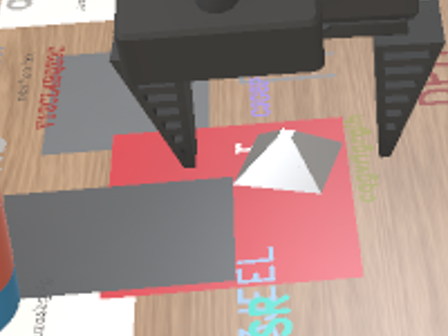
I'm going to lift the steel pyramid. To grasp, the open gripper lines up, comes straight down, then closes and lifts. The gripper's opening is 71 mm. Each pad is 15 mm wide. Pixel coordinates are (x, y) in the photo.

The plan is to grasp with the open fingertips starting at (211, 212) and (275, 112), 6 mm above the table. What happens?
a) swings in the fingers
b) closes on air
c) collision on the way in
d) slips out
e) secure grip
d
